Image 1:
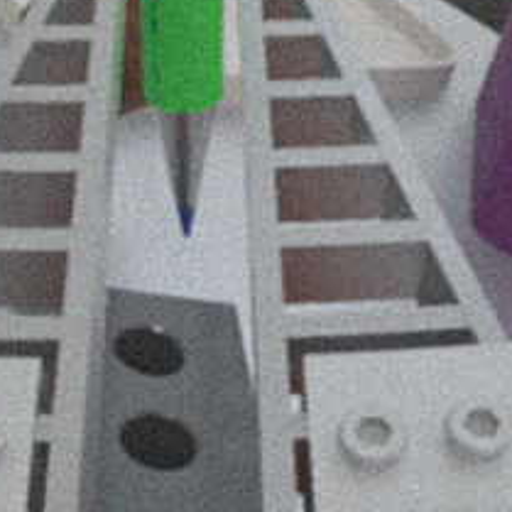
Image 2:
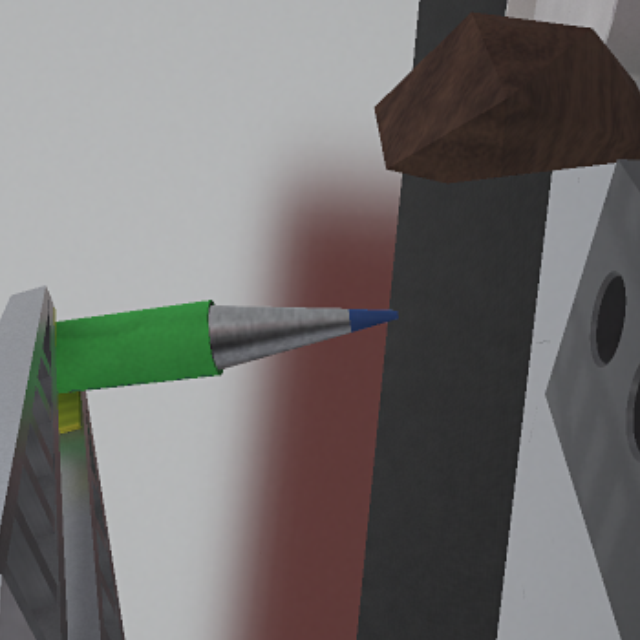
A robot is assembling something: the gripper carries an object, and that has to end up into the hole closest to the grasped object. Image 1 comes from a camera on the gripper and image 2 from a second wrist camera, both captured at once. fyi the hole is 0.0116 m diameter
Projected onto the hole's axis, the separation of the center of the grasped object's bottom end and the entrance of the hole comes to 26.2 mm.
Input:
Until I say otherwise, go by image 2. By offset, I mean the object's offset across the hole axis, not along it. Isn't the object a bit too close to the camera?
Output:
Yes
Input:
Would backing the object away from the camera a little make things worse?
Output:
No
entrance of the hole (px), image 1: (149, 349)
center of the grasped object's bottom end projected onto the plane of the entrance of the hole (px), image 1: (147, 361)
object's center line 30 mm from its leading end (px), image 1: (183, 58)
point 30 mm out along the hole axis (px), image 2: (369, 296)
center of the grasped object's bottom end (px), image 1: (186, 235)
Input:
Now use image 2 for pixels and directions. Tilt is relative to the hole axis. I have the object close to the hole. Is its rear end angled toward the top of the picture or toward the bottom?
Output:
Bottom
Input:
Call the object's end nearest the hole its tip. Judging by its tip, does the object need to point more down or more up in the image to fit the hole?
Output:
down
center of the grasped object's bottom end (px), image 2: (398, 314)
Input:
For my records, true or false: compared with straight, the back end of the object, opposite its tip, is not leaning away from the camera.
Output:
False
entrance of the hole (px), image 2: (607, 319)
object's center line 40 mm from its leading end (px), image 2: (115, 350)
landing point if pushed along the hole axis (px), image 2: (610, 335)
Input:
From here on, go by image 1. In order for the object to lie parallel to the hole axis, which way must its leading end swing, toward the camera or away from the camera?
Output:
toward
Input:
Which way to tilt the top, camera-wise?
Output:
Away from the camera.
